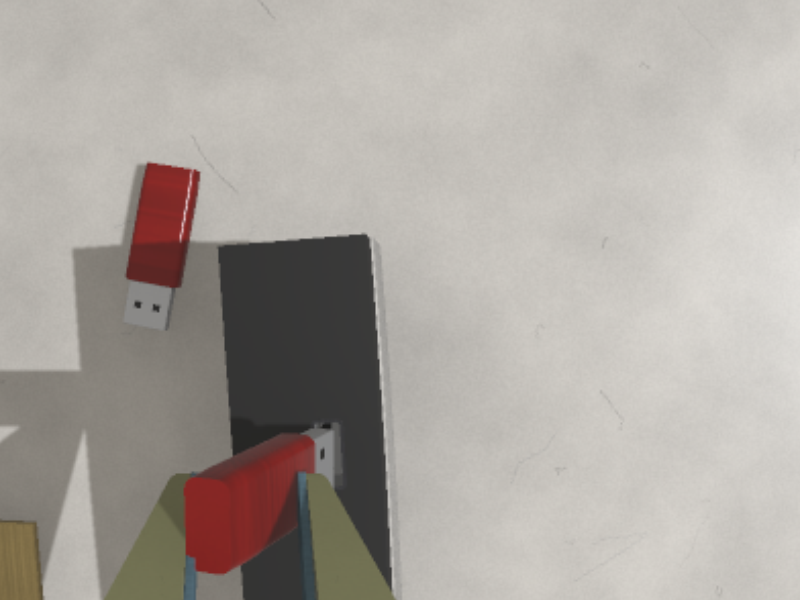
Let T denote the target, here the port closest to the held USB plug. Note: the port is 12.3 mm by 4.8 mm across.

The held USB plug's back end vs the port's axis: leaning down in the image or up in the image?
Down
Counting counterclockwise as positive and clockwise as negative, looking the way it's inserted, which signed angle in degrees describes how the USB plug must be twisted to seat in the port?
4°
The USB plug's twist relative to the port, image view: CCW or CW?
CW
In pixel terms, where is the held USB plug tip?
x=322, y=460
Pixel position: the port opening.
x=328, y=455
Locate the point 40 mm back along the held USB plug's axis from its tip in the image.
x=220, y=518
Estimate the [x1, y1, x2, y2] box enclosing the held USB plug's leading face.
[311, 427, 334, 492]
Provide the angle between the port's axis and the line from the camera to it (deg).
11 degrees
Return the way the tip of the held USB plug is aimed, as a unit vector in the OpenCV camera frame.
[0.45, 0.02, 0.89]
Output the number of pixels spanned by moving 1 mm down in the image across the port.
5.2
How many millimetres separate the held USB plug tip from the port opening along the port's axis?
Hard to tell from nearly end-on: roughly 0 to 16 mm. A side view would settle it.
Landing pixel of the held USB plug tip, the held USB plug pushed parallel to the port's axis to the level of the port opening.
x=324, y=455
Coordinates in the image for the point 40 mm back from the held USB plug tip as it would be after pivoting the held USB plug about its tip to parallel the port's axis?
x=296, y=510
